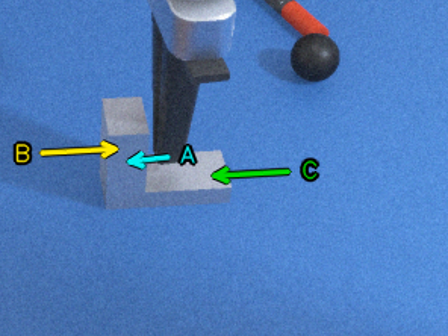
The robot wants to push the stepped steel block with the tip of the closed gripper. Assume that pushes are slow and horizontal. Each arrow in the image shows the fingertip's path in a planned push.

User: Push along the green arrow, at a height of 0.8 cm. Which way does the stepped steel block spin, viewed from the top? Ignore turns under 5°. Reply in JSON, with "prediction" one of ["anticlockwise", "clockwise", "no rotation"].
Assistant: {"prediction": "no rotation"}
